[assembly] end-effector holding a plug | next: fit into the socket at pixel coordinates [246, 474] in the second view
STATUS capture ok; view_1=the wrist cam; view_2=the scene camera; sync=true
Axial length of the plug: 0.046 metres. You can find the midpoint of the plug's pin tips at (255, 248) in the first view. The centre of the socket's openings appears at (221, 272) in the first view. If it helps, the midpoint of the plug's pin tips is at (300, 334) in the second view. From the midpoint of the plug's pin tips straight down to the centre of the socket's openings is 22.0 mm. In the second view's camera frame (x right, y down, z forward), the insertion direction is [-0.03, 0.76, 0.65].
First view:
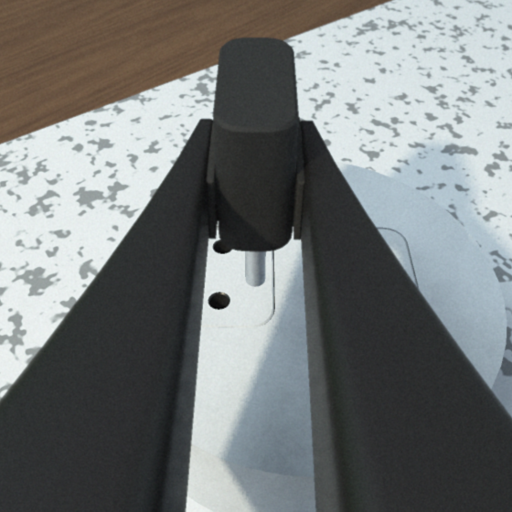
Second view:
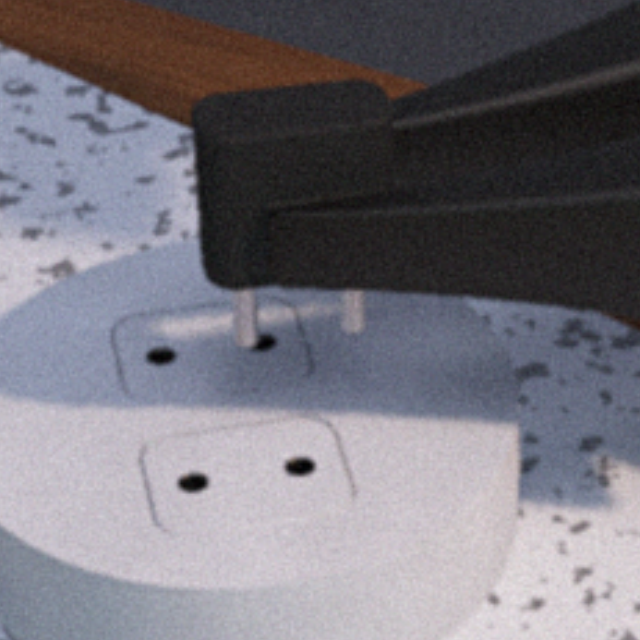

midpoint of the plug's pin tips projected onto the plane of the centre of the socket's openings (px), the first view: (254, 309)
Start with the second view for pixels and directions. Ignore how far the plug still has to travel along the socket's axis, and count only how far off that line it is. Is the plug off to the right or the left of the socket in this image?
The right
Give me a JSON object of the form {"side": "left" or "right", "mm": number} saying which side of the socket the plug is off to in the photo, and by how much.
{"side": "right", "mm": 10.8}
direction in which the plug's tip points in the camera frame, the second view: [-0.04, 0.75, 0.66]
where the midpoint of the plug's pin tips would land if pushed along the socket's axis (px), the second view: (305, 433)
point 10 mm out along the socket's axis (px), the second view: (243, 430)
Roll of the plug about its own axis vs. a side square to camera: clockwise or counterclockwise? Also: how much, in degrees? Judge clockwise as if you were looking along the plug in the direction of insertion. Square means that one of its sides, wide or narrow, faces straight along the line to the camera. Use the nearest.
10 degrees counterclockwise
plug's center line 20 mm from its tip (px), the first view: (256, 183)
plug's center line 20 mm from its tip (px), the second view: (296, 239)
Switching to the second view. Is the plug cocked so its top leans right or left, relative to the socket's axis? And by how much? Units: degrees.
1 degree right
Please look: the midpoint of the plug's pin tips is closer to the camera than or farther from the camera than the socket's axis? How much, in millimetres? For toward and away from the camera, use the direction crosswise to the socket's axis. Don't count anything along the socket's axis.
10.8 mm farther
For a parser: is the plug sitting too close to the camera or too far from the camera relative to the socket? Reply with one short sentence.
It is too far from the camera.
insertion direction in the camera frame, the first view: [-0.02, 0.79, 0.62]
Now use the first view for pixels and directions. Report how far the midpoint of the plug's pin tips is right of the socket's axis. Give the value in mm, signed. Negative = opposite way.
+8.6
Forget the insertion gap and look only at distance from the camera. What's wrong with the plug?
Too close to the camera.
